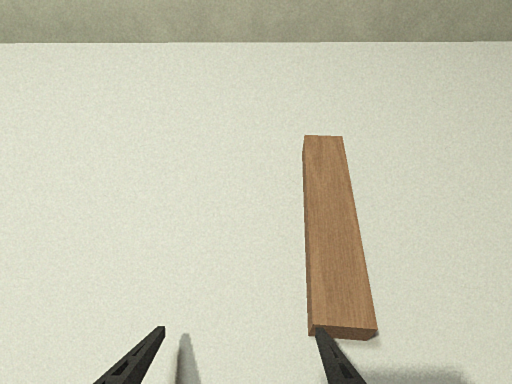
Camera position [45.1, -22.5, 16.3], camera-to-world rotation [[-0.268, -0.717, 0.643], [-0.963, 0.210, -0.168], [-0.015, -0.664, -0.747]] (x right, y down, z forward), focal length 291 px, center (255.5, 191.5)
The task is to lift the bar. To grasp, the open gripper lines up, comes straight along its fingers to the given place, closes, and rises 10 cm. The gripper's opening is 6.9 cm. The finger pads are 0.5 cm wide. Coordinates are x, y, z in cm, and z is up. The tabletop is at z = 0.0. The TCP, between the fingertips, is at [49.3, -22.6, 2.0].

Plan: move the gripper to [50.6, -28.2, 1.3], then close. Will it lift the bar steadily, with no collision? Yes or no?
Yes
